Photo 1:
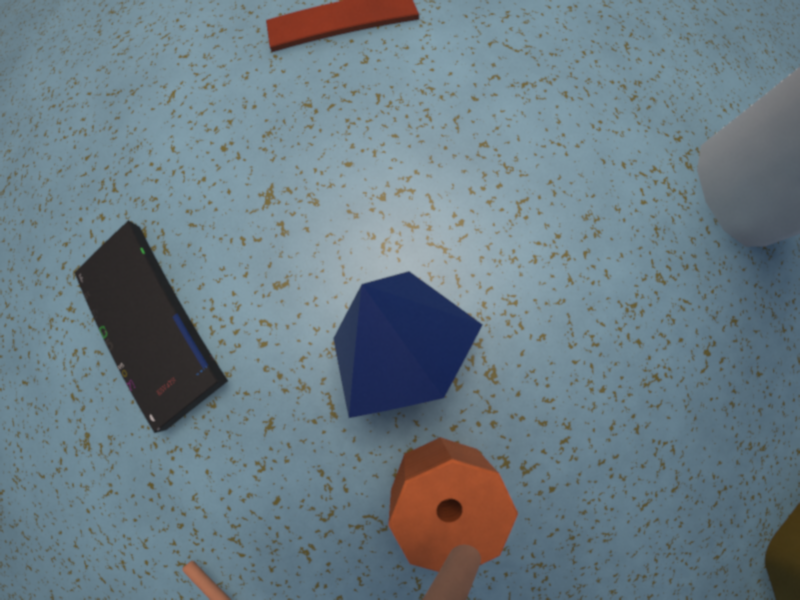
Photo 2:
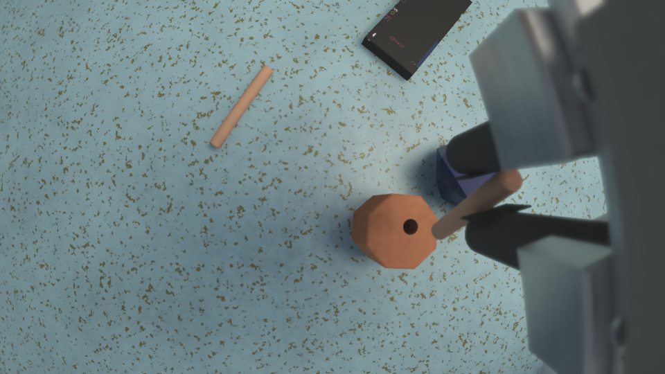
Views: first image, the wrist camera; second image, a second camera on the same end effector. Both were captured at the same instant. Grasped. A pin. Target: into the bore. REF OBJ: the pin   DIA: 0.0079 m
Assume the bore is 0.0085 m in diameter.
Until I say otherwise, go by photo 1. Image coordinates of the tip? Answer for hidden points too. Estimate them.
(465, 557)

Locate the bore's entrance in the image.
(449, 510)

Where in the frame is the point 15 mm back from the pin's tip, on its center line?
(452, 584)

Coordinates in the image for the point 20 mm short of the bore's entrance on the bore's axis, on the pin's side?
(457, 534)

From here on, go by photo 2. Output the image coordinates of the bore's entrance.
(410, 226)

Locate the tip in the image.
(439, 231)

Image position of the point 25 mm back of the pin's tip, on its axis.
(462, 214)

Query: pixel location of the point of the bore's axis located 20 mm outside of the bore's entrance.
(425, 229)

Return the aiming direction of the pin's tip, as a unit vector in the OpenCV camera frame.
[-0.08, 0.35, 0.93]

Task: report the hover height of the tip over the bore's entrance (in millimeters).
35.5

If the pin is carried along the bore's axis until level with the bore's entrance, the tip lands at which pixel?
(410, 226)

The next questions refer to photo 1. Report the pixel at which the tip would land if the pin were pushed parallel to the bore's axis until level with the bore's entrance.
(449, 510)

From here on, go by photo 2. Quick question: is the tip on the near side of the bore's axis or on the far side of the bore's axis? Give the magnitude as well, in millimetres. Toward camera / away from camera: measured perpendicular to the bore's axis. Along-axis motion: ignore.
0.0 mm

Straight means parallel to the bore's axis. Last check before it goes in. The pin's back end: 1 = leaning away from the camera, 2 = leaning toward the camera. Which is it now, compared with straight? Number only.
2

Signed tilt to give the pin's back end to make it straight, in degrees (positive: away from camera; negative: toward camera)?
+6.6°

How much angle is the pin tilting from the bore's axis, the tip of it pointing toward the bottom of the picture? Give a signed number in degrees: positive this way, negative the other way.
17.5

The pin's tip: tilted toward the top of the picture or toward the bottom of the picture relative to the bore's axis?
down
